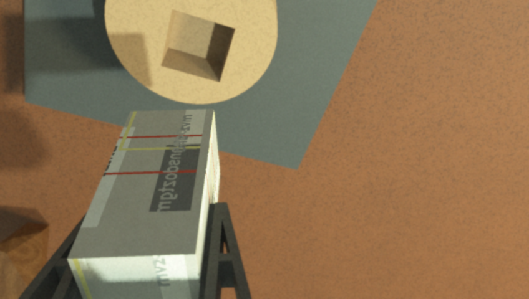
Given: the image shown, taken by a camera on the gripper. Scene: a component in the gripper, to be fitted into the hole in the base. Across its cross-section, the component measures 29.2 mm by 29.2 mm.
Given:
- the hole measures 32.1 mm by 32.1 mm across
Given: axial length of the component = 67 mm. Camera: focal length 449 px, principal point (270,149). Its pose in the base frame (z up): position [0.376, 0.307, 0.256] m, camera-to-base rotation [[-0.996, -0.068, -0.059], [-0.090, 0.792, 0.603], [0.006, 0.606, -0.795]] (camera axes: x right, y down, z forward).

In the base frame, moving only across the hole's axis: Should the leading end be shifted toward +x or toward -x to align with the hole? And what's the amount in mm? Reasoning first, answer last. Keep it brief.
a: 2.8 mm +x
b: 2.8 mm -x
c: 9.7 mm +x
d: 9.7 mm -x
Move to the right ≈ -2.9 mm, along [-0.97, 0.25, 0.00]
Move further from the camera ≈ 0.1 mm, along [0.25, 0.97, 0.00]
x: -2.9 × -0.97 + 0.1 × 0.25 = 2.8 mm
Answer: a
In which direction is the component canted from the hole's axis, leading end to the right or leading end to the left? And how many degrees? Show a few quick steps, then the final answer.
Leading end at (177,144)
50 mm back along its center line: (154,244)
If it were straight, that would be at (149,250)
The difference has a component of 3.2 px to the right
At about 3.64 px/mm, that's 3.2 / 3.64 = 0.9 mm
Its back end leans asin(0.9 / 50) = 1° that way, so its leading end points to the left
Answer: 1° left
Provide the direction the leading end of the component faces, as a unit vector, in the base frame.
[0.03, 0.04, -1.00]
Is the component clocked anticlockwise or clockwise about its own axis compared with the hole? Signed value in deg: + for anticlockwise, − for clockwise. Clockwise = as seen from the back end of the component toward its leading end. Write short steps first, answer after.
Across its leading end, its midline runs from (137,145) to (217,143)
Matched to the hole, that would run from (137,134) to (215,153)
So it's rolled about 19° anticlockwise
Answer: 19
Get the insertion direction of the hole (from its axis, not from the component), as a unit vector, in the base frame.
[0.00, 0.00, -1.00]
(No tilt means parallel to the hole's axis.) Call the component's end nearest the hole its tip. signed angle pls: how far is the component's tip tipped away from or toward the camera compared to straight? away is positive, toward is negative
+3°
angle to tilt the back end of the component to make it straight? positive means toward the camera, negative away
-3°
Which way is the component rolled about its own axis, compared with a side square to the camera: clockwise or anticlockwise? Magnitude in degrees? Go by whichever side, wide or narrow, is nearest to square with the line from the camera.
18° anticlockwise
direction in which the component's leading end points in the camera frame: [-0.04, -0.57, 0.82]
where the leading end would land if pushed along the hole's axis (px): (202,49)
